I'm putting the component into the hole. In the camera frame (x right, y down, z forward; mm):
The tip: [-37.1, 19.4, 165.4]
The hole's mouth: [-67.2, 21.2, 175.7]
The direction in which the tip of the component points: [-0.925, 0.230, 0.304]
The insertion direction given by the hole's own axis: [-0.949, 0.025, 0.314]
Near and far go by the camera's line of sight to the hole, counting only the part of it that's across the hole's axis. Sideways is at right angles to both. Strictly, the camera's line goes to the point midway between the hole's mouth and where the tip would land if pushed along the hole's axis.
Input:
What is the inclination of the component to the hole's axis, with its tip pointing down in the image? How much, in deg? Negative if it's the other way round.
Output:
12

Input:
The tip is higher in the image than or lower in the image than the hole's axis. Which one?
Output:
Higher

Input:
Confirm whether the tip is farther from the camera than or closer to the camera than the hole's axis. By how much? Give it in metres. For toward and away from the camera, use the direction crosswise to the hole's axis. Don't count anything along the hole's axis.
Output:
0.000 m
